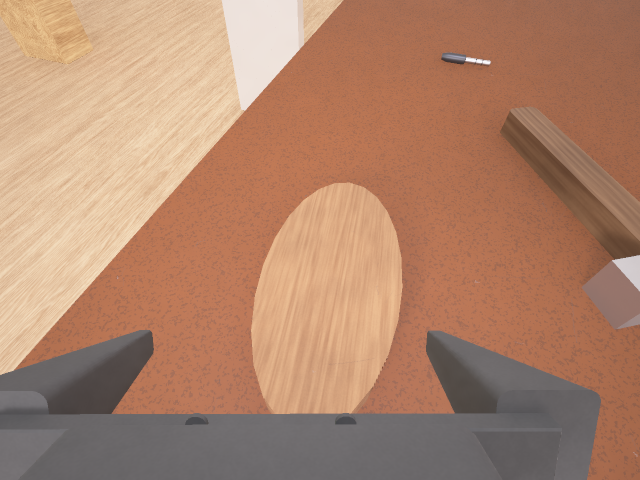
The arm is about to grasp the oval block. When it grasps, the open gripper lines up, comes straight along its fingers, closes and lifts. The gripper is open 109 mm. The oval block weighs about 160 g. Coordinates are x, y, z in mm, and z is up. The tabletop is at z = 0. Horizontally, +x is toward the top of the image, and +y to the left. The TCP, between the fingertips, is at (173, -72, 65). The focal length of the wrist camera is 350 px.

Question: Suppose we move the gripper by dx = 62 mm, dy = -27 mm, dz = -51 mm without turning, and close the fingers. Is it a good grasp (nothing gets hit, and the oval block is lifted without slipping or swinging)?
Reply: Yes.
